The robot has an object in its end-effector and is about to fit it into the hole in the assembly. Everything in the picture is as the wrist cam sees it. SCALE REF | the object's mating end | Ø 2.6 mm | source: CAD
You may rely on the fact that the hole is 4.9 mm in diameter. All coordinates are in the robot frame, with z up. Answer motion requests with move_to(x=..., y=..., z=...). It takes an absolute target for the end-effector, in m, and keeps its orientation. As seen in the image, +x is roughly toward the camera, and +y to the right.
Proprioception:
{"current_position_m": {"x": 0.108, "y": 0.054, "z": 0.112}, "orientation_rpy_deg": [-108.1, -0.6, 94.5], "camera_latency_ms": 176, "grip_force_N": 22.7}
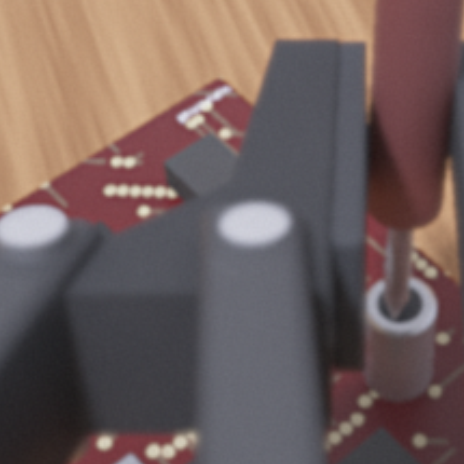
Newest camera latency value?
176 ms
